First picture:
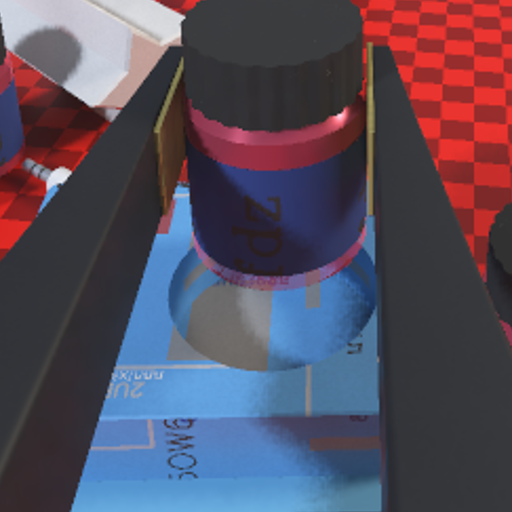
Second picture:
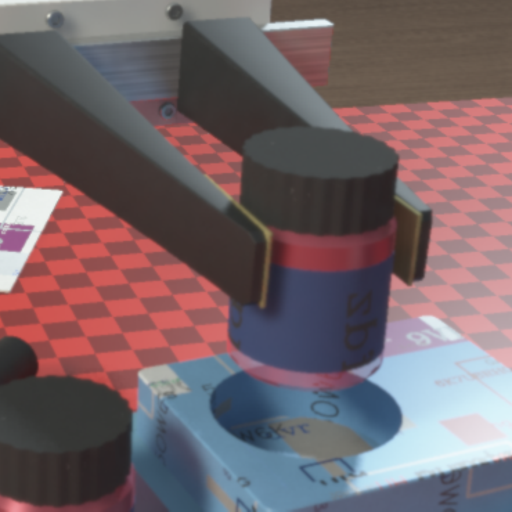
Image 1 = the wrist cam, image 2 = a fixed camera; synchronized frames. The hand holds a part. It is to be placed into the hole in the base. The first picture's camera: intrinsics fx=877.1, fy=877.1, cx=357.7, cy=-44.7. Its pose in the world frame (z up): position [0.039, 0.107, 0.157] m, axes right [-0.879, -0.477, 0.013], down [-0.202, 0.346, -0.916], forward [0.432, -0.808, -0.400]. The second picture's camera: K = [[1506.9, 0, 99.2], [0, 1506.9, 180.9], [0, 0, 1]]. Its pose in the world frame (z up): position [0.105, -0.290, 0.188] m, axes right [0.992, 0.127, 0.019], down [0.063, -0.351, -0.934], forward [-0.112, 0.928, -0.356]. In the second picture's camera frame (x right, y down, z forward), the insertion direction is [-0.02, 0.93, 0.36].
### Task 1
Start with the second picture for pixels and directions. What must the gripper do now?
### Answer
It's lined up and straight, so push it straight in.
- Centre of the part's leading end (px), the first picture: [280, 234]
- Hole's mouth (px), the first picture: [274, 284]
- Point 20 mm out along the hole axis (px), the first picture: [271, 203]
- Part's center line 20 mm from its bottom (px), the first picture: [277, 148]
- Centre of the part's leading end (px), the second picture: [303, 358]
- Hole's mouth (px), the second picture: [305, 408]
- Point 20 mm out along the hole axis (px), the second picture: [311, 324]
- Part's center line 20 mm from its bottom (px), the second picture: [310, 272]
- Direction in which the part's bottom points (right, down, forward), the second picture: [-0.02, 0.94, 0.35]
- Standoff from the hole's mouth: 12 mm
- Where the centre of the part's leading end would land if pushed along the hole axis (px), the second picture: [299, 409]
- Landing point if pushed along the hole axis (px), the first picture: [282, 283]
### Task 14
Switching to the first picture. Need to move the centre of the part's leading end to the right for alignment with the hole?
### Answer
No
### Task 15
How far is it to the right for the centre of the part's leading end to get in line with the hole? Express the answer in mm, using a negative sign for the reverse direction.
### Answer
-1
